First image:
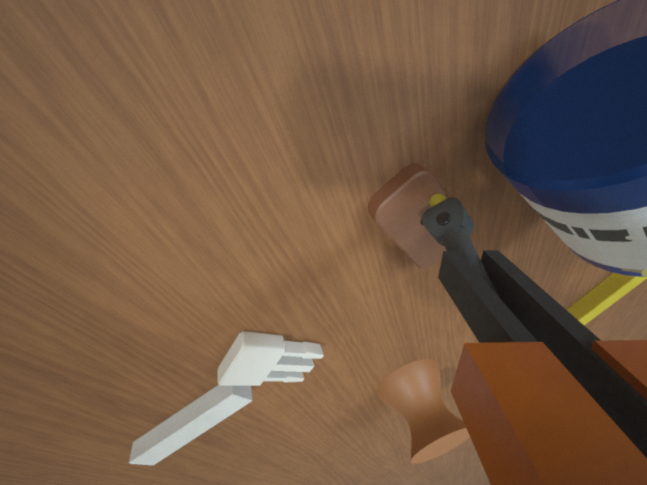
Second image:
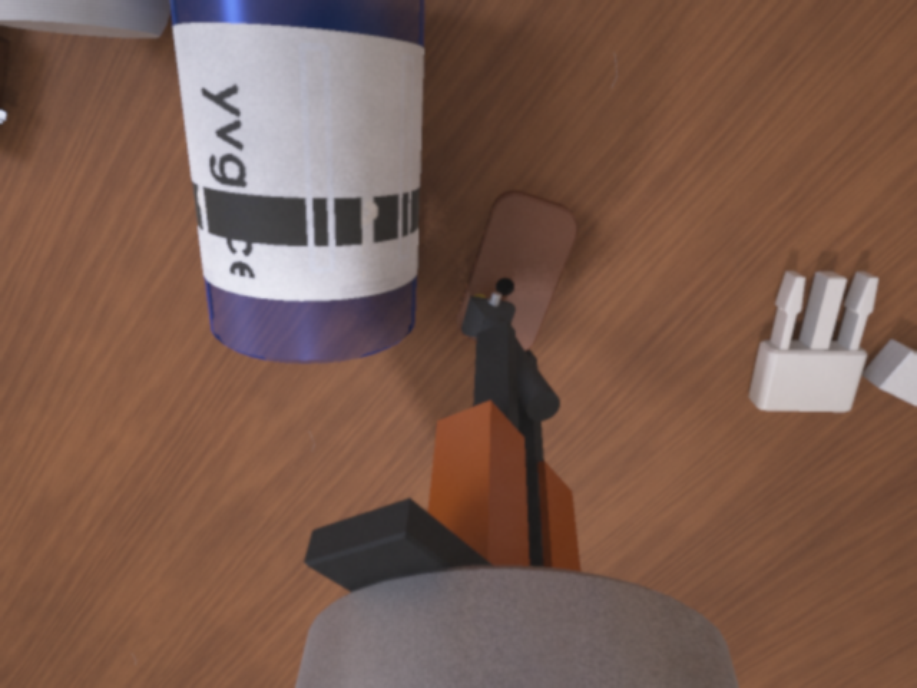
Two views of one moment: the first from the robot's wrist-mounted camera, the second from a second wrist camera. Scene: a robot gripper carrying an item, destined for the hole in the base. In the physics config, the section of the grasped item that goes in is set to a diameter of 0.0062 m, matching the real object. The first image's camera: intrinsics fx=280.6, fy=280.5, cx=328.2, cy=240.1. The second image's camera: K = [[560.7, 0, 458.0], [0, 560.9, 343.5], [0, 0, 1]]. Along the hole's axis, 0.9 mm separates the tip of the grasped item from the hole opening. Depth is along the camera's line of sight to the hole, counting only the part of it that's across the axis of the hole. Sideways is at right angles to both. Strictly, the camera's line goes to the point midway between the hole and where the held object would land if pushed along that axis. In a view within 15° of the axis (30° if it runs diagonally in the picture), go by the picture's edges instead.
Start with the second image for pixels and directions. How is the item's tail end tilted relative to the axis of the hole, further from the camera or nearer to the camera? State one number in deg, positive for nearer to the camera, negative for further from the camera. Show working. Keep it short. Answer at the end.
Tip at (477, 300)
50 mm back along its center line: (527, 380)
If it were straight, that would be at (470, 364)
The difference has a component of 18.9 px further from the camera
At about 3.52 px/mm, that's 18.9 / 3.52 = 5.4 mm
Its tail end leans asin(5.4 / 50) = 6° that way, so its tip points nearer to the camera
Answer: -6
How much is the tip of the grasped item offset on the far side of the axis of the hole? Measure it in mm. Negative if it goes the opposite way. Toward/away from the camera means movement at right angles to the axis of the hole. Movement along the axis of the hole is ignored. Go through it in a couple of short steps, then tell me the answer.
The second image: tip at (477, 300), hole at (505, 286)
The first image: tip at (436, 198), hole at (427, 219)
Let g be the gap along the axis, d the offset away from the second image's camera, and s the offset to the right in the second image
s ≈ -9.1 mm
In the second image it looks 4.2 mm out along the axis: 0.3 g + 0.95 d + 0.08 s = 4.2
In the first image it looks -3.4 mm out along the axis: 0.76 g - 0.65 d + 0.1 s = -3.4
Solving: g = 0.9 mm, d = 4.9 mm
Answer: +4.9
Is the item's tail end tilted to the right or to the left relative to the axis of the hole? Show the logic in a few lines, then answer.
Tip at (477, 300)
50 mm back along its center line: (527, 380)
If it were straight, that would be at (470, 364)
The difference has a component of 57.5 px to the right
At about 3.92 px/mm, that's 57.5 / 3.92 = 14.7 mm
Its tail end leans asin(14.7 / 50) = 17° that way, so its tip points to the left
Answer: right
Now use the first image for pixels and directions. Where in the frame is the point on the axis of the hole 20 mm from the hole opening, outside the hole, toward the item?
(458, 247)
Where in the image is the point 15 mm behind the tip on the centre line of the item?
(448, 225)
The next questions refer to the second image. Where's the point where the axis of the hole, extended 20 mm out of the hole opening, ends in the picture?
(505, 306)
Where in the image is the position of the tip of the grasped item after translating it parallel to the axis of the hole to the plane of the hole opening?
(477, 299)
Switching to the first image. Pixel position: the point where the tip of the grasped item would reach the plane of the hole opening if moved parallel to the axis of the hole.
(435, 197)
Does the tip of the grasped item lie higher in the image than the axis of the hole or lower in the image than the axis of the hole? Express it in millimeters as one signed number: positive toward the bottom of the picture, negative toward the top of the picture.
-8.5
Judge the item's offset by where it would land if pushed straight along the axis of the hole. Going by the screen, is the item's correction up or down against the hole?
The correction is down on the screen.
